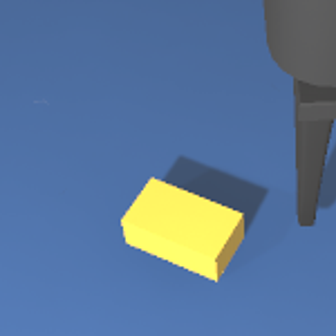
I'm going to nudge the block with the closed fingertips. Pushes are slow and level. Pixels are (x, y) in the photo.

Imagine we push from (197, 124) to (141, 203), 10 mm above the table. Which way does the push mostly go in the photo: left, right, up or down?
down

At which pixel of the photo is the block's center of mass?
(184, 228)

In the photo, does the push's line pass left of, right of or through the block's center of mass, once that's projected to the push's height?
Left of it

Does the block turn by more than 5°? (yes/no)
yes
